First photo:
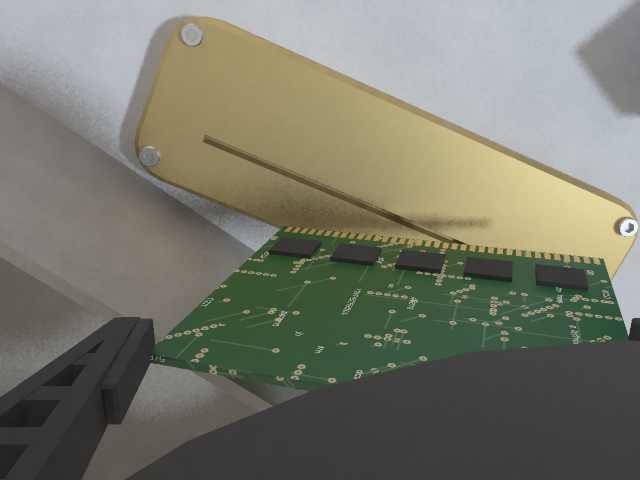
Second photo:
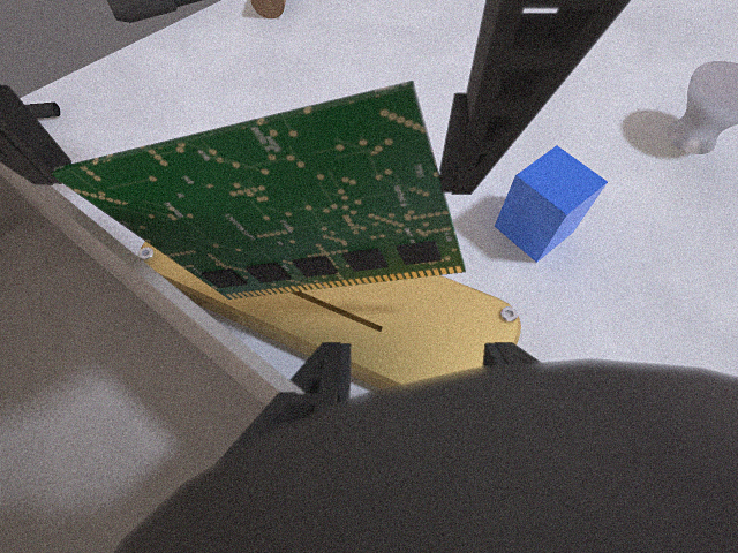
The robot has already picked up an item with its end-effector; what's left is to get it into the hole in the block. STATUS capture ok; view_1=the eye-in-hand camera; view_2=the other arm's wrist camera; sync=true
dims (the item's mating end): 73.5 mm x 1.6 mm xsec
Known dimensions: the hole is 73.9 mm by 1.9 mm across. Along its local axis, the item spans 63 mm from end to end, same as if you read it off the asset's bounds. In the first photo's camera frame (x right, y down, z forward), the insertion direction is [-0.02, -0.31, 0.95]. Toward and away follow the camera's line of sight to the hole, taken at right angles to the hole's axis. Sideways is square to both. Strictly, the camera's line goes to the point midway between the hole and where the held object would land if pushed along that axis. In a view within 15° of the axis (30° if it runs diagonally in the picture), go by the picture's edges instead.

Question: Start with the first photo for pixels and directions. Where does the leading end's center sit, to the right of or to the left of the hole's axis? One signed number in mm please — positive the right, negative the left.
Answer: 16.1

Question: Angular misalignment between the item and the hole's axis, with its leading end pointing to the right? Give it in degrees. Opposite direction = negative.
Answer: 17

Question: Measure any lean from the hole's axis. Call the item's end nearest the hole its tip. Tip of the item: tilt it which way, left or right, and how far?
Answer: 17° to the left

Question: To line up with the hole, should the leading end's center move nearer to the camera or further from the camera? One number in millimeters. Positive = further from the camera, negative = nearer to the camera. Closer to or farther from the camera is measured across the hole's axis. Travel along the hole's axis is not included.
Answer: -15.0

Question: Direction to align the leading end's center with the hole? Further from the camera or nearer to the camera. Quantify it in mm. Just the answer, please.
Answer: 15.0 mm nearer

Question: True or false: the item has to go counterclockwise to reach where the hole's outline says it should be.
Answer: False.

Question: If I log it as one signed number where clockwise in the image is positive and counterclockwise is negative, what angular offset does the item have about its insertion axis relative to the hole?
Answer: -23°
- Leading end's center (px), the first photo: (432, 244)
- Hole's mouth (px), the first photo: (341, 195)
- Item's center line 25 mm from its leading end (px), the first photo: (416, 288)
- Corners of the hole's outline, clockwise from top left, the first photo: (209, 136), (467, 244), (464, 250), (206, 143)
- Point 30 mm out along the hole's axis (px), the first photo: (348, 231)
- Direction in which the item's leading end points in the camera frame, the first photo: [0.29, -0.33, 0.90]
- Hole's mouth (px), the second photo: (280, 285)
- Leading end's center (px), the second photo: (338, 284)
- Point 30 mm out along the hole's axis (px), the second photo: (261, 234)
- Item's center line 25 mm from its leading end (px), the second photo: (301, 241)
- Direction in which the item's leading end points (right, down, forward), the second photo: [0.31, 0.43, 0.85]
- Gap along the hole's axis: 15.9 mm
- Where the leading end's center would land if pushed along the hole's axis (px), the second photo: (340, 308)
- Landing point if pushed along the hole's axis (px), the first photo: (420, 223)

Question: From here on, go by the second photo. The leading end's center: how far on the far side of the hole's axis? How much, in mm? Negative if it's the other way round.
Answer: -13.5

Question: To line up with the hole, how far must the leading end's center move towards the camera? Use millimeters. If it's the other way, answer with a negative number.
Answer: -13.5
